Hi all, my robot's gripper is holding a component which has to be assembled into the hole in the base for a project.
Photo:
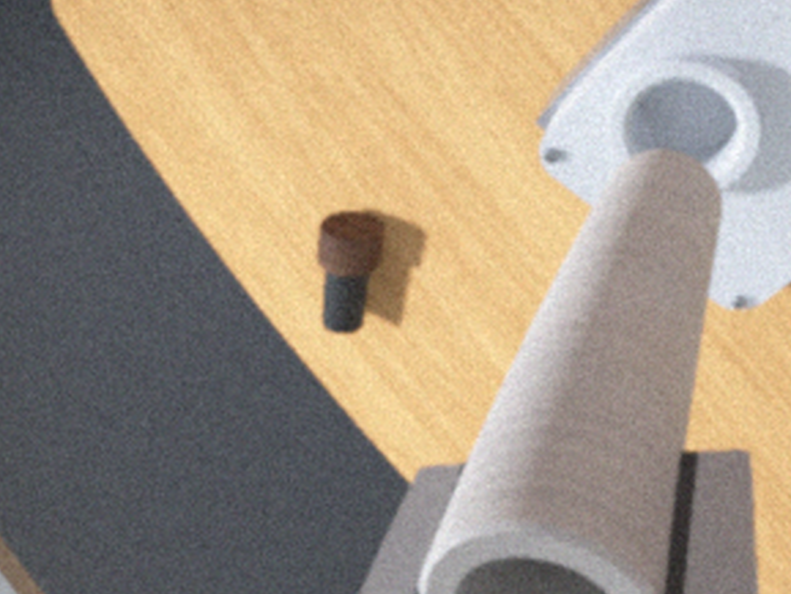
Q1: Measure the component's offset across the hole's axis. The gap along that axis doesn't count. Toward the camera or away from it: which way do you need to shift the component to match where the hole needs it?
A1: Away
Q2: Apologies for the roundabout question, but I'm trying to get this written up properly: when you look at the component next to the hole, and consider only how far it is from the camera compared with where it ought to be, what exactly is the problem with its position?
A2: It's too close to the camera
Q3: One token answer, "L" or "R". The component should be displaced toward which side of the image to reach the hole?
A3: R
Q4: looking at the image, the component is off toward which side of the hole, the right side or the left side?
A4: the left side
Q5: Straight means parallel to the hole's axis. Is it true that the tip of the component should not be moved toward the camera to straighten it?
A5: No
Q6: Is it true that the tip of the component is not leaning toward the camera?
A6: Yes
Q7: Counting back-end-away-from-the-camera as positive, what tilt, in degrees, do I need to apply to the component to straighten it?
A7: 9.9 degrees
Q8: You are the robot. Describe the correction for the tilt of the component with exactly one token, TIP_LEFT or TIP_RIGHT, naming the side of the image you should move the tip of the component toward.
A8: TIP_LEFT
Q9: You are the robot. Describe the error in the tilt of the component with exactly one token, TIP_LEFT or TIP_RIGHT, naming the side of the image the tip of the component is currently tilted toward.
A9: TIP_RIGHT
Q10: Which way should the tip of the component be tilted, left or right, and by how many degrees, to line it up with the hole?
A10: Left, 2.6 degrees
